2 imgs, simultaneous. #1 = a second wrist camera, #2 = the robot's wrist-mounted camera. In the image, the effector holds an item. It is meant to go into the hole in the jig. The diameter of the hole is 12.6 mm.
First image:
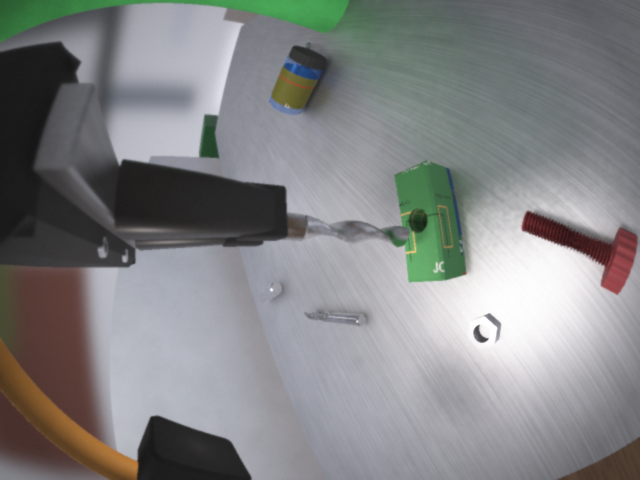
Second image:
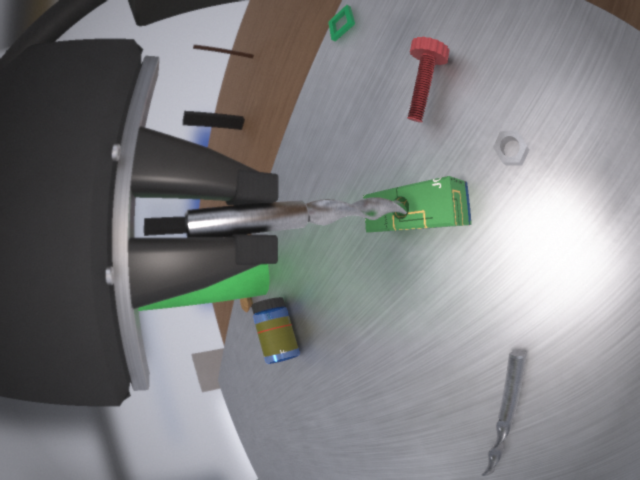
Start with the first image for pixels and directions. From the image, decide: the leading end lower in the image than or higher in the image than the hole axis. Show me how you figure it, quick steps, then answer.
Leading end at (404, 237), hole at (417, 220)
Gap along the axis ≈ 10.6 mm
Pushed straight in, it lands at (417, 237)
Its miss has a component of 17.0 px down in the image
Scale that way ≈ 1.94 px/mm
Offset = 17.0 / 1.94 = 8.8 mm
So: Lower
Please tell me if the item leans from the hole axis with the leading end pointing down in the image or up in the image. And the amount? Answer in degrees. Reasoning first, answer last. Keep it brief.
Leading end at (404, 237)
50 mm back along its center line: (310, 228)
If it were straight, that would be at (314, 239)
The difference has a component of 10.3 px up in the image
At about 2.67 px/mm, that's 10.3 / 2.67 = 3.9 mm
Its rear end leans asin(3.9 / 50) = 4° that way, so its leading end points down in the image
So: Down, 4°
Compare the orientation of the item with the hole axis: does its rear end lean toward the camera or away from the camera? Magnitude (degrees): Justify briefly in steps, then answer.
Leading end at (404, 237)
50 mm back along its center line: (310, 228)
If it were straight, that would be at (314, 239)
The difference has a component of 5.0 px away from the camera
At about 1.29 px/mm, that's 5.0 / 1.29 = 3.9 mm
Its rear end leans asin(3.9 / 50) = 4° that way, so its leading end points toward the camera
So: Away, 4°
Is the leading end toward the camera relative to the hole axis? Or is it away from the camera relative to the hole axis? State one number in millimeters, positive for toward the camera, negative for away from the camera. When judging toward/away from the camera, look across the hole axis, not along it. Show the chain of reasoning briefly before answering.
The first image: leading end at (404, 237), hole at (417, 220)
The second image: leading end at (400, 207), hole at (399, 207)
Let g be the gap along the axis, d the offset away from the first image's camera, and s the offset downward in the first image
s ≈ 8.8 mm
In the first image it looks 5.6 mm out along the axis: 0.61 g + 0.79 d - 0.04 s = 5.6
In the second image it looks -0.4 mm across the axis (down is positive): 1.0 d + 0.03 s = -0.4
Solving: g = 10.6 mm, d = -0.7 mm
So: 0.7
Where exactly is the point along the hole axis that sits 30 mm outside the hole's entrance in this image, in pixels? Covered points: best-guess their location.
(375, 217)
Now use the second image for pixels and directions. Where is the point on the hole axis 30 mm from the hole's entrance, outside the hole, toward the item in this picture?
(360, 205)
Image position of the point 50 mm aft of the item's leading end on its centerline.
(310, 213)
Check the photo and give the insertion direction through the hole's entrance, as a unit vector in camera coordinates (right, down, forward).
[0.82, -0.06, 0.56]
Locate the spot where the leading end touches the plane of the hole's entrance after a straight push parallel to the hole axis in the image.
(412, 207)
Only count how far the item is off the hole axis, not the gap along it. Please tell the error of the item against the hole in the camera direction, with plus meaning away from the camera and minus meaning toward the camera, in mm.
-8.8 mm
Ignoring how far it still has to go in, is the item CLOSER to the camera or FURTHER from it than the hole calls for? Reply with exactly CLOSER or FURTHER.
CLOSER
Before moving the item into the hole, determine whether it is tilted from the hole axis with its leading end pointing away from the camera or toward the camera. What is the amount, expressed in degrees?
Toward, 5°
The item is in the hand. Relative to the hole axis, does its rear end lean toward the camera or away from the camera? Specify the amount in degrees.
Away, 5°
